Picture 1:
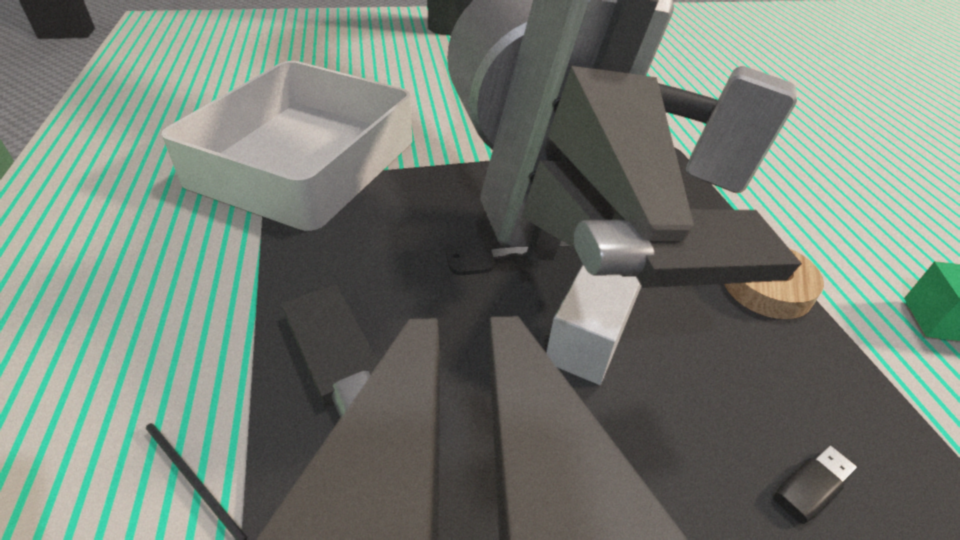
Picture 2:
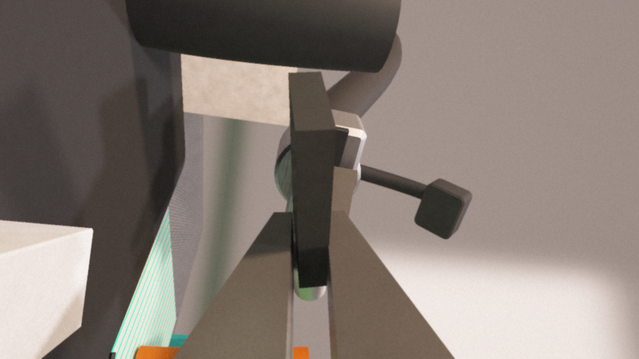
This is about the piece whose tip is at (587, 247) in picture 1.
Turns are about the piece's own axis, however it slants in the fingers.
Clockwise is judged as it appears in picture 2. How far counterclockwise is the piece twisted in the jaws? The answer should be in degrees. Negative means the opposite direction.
5

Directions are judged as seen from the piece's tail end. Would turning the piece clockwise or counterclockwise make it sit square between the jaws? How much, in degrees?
clockwise, 5°

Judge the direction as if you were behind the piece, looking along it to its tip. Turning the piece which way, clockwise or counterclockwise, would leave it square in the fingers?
clockwise
